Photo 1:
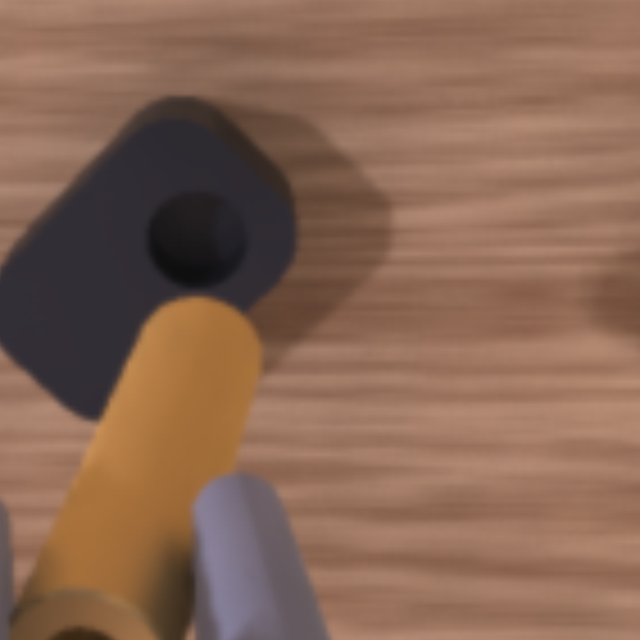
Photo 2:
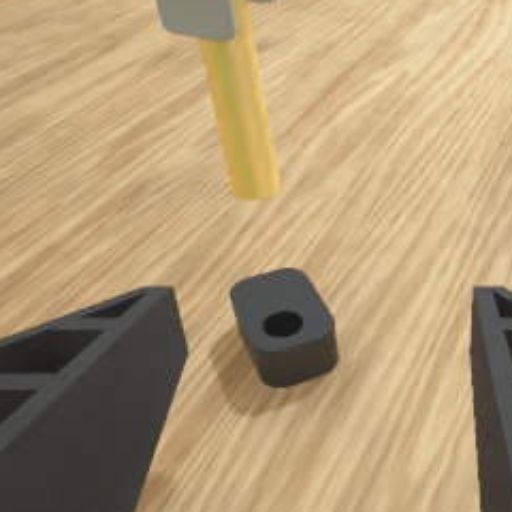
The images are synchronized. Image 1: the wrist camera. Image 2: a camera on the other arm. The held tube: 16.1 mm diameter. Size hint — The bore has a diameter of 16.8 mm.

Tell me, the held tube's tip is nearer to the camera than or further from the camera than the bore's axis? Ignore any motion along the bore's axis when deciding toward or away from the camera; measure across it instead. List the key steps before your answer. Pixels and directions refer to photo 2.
Photo 2: leading end at (256, 190), bore at (282, 323)
Photo 1: leading end at (199, 355), bore at (196, 240)
Let g be the gap along the axis, d the offset away from photo 2's camera, and s the offset to the right in photo 2
s ≈ -0.1 mm
In photo 2 it looks 46.2 mm out along the axis: 0.77 g + 0.64 d = 46.2
In photo 1 it looks 2.4 mm across the axis (right is positive): -0.74 d - 0.68 s = 2.4
Solving: g = 62.6 mm, d = -3.2 mm
Final answer: nearer

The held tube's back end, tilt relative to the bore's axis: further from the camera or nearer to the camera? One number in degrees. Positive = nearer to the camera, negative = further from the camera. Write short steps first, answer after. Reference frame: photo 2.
If it were straight, the held tube would be seen about 62° from end-on
It's seen about 70° from end-on
Its back end leans 70 - 62 = 8° further from the camera, so its leading end points nearer to the camera
Final answer: -8

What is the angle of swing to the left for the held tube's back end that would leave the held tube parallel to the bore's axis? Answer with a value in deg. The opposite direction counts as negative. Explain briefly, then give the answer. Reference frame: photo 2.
Leading end at (256, 190)
30 mm back along its center line: (238, 100)
If it were straight, that would be at (239, 104)
The difference has a component of 0.2 px to the left
At about 3.25 px/mm, that's 0.2 / 3.25 = 0.1 mm
Its back end leans asin(0.1 / 30) = 0° that way
Final answer: 0

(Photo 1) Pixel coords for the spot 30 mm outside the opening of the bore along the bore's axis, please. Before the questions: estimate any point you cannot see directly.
(189, 294)

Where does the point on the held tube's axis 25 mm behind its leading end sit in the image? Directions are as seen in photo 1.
(167, 444)

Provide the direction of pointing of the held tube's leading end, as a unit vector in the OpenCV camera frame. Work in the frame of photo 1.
[0.21, -0.41, 0.89]

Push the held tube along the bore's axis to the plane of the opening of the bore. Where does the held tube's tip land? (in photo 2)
(283, 329)

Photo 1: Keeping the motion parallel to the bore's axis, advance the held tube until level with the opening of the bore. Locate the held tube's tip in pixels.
(213, 229)
